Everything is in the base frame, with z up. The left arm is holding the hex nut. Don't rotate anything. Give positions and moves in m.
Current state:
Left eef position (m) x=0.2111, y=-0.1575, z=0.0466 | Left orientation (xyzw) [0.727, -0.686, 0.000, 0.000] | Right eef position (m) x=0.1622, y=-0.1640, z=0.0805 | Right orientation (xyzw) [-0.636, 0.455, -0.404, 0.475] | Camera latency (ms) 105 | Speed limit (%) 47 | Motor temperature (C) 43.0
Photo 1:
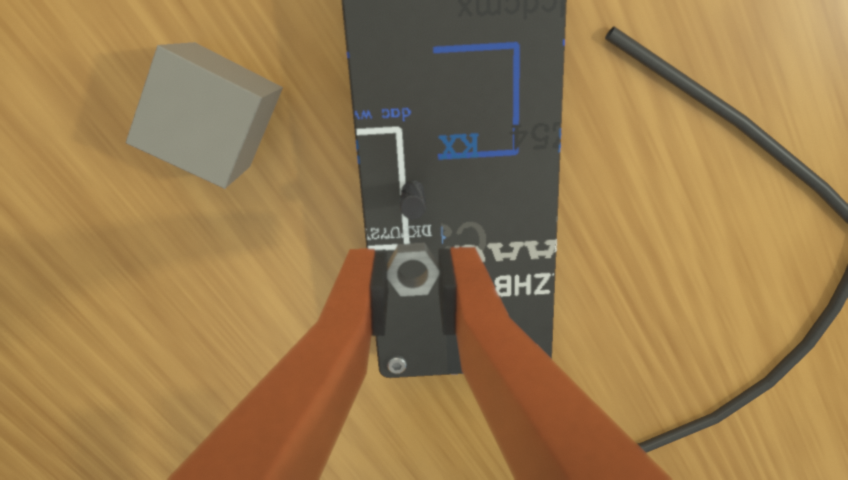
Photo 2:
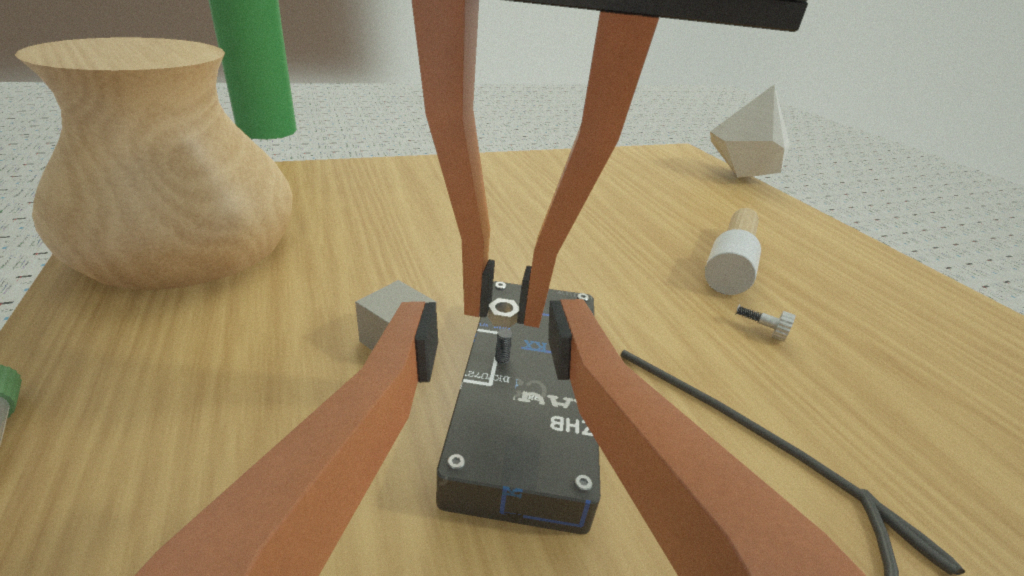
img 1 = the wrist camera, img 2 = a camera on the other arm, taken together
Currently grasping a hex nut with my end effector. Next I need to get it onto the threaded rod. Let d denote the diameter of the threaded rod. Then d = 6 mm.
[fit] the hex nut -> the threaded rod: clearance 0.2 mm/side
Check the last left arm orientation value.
[0.727, -0.686, 0.000, 0.000]
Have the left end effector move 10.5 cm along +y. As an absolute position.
x=0.2111, y=-0.0525, z=0.0466
